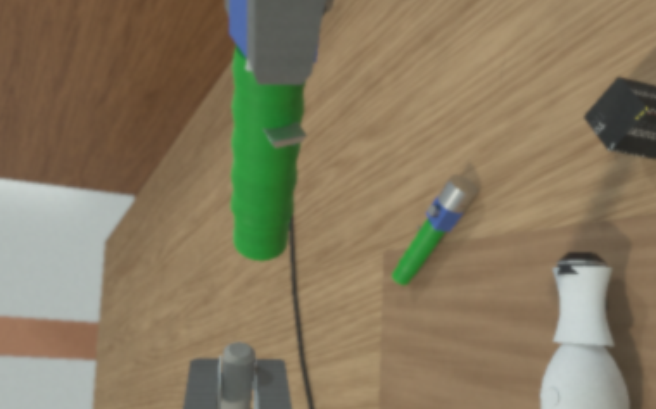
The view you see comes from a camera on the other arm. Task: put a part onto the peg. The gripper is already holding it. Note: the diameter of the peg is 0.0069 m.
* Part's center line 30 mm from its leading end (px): [267, 122]

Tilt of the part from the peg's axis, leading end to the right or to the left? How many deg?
Right, 1°
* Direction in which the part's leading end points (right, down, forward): [-0.01, 0.73, 0.69]

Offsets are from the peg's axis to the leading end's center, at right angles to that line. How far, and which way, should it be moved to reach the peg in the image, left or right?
2.4 mm left

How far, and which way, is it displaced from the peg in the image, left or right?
2.4 mm right
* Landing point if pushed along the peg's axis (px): [253, 326]
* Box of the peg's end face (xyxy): [229, 342, 250, 357]
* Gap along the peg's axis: 22.7 mm
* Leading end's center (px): [260, 241]

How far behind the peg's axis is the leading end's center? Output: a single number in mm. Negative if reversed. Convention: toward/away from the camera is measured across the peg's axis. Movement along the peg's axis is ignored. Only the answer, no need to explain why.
7.7
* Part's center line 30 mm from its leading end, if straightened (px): [272, 105]
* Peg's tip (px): [239, 349]
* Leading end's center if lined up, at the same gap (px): [246, 263]
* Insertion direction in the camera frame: [-0.05, 0.85, 0.53]

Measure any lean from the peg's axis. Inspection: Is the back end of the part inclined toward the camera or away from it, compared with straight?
The back end is inclined 12° toward the camera.

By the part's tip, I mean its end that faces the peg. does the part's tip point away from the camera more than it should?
yes
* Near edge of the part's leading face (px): [259, 262]
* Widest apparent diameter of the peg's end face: 22 px
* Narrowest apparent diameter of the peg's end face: 15 px
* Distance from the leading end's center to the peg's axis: 8.0 mm
